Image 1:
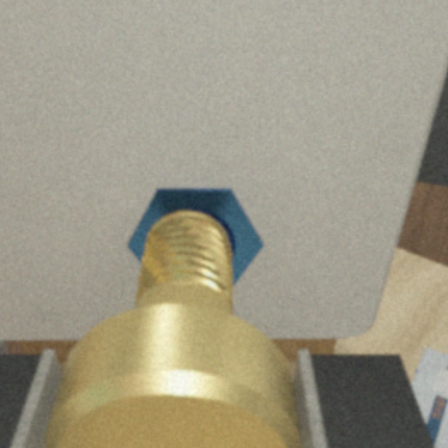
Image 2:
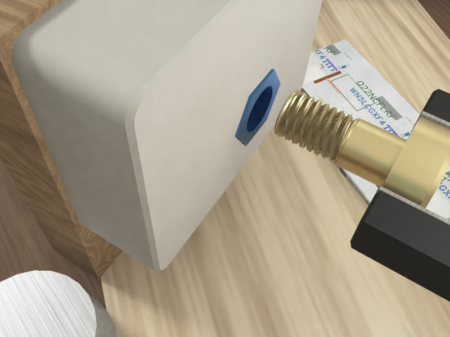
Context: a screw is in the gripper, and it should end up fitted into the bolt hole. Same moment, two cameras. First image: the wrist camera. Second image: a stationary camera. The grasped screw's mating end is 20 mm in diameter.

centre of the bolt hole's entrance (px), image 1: (195, 246)
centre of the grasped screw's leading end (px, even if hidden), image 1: (188, 248)
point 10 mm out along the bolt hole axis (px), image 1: (194, 269)
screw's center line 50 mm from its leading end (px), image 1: (177, 416)
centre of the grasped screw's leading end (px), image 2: (286, 112)
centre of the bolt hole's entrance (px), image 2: (259, 109)
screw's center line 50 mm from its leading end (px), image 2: (408, 170)
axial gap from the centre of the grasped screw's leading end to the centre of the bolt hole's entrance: 11.9 mm
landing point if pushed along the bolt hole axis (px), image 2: (259, 99)
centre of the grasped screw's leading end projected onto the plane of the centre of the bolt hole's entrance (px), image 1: (189, 221)

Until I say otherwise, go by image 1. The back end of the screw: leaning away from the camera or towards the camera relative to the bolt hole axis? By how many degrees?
towards, 1°

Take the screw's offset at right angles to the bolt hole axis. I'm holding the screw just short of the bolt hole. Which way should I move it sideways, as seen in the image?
Right.

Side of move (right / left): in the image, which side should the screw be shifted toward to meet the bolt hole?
Right

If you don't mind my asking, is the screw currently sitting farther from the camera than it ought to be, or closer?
closer
